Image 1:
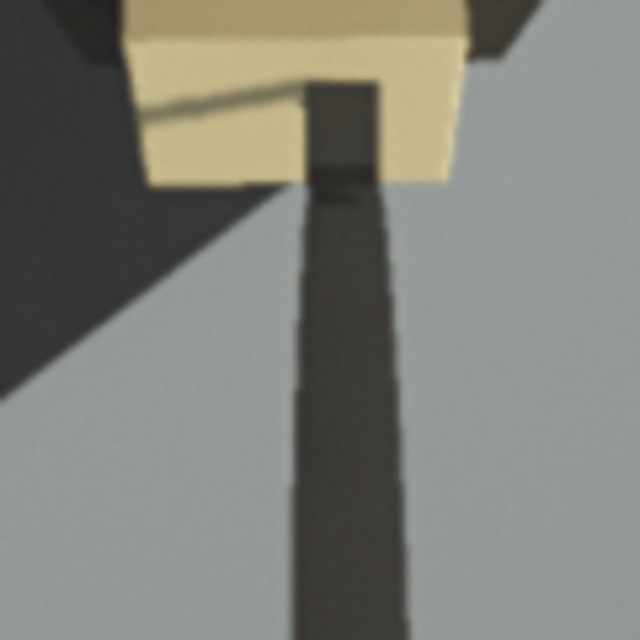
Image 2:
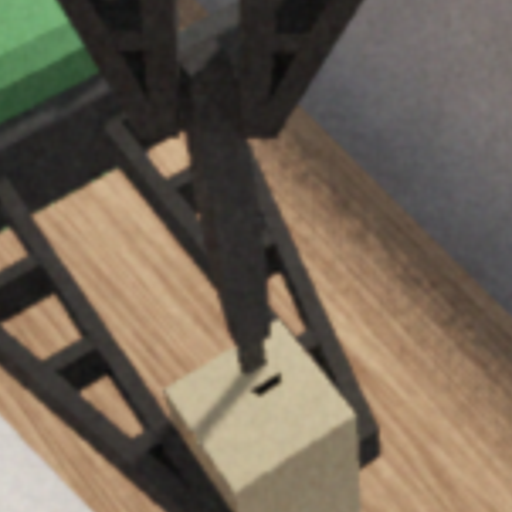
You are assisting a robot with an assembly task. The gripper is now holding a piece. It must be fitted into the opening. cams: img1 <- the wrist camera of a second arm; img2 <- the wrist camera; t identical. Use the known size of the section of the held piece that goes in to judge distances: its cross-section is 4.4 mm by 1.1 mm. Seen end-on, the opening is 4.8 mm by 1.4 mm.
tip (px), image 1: (342, 84)
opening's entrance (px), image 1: (339, 108)
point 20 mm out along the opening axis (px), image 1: (348, 430)
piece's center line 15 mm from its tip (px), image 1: (345, 328)
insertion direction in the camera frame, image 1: [0.00, -0.86, 0.51]
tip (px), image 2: (255, 367)
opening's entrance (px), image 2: (267, 385)
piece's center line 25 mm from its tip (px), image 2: (238, 269)
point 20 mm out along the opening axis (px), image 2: (254, 305)
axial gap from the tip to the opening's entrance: 0 mm
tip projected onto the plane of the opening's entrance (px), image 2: (255, 367)
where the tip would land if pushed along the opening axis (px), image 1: (342, 82)
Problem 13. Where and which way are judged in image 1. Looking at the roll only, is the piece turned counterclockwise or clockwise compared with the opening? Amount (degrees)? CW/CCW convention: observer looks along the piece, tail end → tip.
Hard to tell from this view: probably between 16° clockwise and 12° counterclockwise. I'd look again from closer, or from another side.
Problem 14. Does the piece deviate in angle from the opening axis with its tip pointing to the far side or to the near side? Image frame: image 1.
near side
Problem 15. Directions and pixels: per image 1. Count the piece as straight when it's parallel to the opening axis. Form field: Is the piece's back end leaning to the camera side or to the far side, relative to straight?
The back end leans 2° to the far side.
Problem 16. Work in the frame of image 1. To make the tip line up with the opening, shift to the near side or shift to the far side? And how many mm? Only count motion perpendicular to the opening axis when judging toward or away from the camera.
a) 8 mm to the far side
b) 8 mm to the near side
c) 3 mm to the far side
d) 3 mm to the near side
c
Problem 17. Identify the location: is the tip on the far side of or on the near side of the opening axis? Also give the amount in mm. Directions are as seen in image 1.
3 mm to the near side
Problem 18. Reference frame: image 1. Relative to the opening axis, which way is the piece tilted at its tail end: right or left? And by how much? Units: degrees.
1° left
